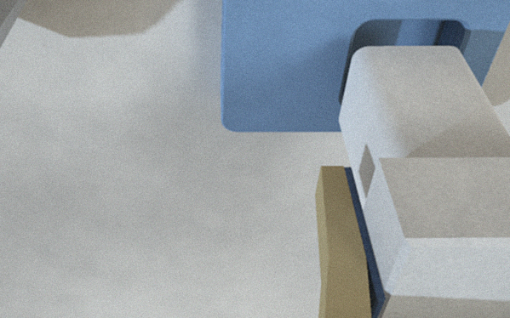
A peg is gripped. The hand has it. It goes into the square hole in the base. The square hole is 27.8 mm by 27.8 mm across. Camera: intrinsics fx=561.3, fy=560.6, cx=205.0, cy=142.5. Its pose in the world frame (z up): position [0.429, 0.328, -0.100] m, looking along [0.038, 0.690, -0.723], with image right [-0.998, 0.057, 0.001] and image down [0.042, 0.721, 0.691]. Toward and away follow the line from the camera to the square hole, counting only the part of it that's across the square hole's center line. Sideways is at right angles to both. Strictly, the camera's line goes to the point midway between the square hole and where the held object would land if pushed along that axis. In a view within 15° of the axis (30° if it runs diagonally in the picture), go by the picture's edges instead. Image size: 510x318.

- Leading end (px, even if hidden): (395, 86)
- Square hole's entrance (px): (401, 68)
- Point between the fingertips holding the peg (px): (433, 180)
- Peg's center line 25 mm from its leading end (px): (424, 156)
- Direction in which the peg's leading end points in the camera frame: [-0.01, -0.69, 0.73]
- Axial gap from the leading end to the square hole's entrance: 8.0 mm
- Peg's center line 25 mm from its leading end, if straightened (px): (423, 156)
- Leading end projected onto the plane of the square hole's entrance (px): (387, 67)
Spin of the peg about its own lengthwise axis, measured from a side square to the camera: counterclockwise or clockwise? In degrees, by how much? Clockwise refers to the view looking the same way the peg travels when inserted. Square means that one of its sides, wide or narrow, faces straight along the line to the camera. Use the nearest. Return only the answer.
29.2° clockwise
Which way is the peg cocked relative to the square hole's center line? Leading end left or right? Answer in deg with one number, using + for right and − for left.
-0.4
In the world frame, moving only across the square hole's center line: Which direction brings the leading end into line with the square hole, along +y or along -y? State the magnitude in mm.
0.3 mm +y
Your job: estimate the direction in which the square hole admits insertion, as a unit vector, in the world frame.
[0.00, 0.00, -1.00]
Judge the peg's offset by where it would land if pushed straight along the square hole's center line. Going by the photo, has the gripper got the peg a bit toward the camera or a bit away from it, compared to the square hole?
A bit toward the camera, 1.8 mm.
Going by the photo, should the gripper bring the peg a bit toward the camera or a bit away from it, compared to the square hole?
A bit away from the camera, 1.8 mm.
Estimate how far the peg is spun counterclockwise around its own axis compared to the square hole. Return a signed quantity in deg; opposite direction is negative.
0.0
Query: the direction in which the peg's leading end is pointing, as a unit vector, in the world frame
[0.01, 0.00, -1.00]
